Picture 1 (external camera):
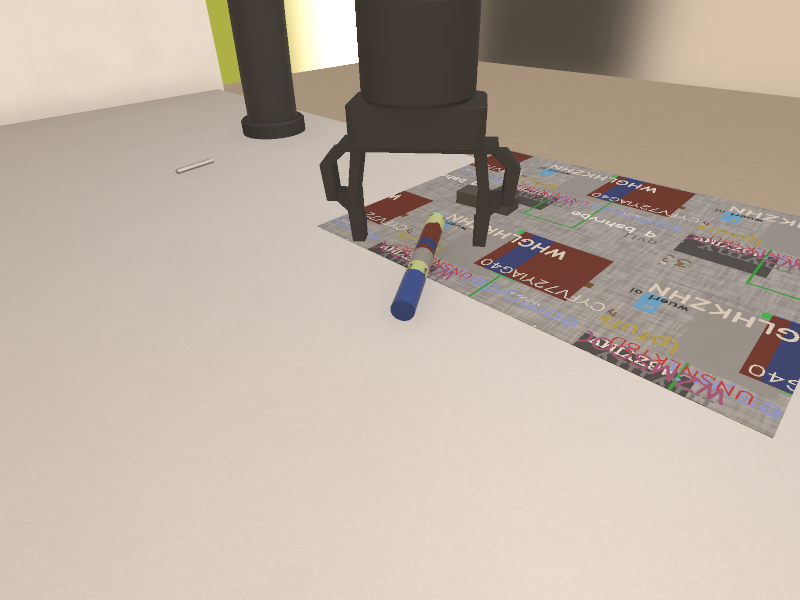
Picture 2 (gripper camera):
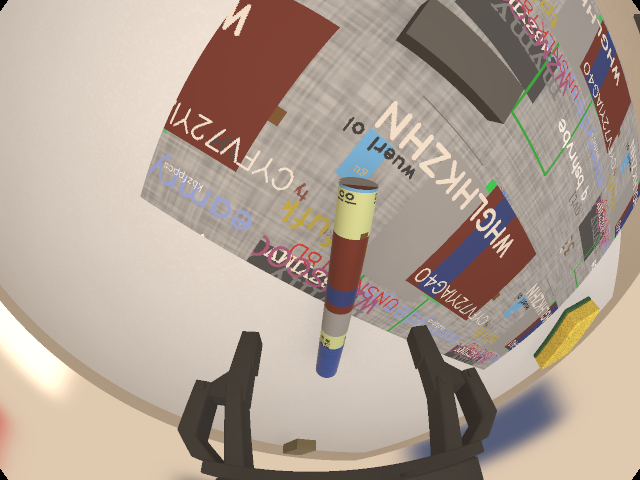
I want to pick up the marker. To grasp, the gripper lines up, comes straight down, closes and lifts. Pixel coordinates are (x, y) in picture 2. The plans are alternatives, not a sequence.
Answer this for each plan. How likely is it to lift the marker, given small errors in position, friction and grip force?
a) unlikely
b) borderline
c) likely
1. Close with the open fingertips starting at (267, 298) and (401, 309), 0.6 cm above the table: c
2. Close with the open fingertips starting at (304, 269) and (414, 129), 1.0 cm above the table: a
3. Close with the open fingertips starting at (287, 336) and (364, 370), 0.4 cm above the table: c
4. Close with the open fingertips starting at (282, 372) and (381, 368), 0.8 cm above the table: a
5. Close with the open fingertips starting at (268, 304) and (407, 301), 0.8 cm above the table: b
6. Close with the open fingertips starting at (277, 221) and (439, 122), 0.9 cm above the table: a
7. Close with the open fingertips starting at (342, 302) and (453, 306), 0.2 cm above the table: a
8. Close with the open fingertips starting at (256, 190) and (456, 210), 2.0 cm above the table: a
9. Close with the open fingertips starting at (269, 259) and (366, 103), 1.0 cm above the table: a
